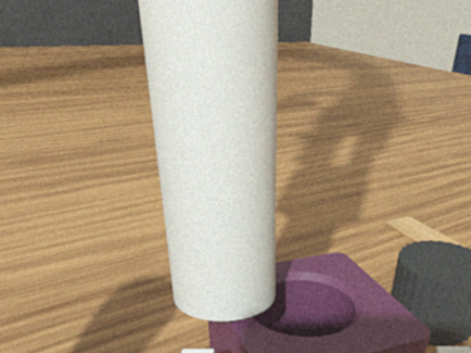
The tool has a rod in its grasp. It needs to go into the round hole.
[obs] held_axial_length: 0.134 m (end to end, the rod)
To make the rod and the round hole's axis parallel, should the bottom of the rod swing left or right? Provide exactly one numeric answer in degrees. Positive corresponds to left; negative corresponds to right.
0.7

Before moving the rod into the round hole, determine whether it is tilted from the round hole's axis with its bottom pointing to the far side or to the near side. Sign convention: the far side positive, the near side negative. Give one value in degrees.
-2.9

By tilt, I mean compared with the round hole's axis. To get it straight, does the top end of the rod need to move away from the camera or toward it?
Toward

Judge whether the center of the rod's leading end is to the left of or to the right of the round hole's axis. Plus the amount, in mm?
Left, 23.8 mm

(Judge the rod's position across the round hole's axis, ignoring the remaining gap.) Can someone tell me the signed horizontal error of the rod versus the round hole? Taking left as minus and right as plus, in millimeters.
-23.8 mm

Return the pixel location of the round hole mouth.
(304, 301)

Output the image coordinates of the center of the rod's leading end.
(225, 294)

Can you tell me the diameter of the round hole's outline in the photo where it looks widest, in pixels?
106 px

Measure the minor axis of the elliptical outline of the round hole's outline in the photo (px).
57 px

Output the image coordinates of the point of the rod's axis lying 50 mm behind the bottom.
(215, 116)

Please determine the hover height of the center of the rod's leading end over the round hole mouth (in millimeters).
0.9 mm

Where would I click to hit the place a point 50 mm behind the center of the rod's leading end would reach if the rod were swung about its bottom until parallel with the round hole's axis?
(217, 119)

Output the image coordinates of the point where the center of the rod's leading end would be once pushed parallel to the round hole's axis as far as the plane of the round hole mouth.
(225, 297)
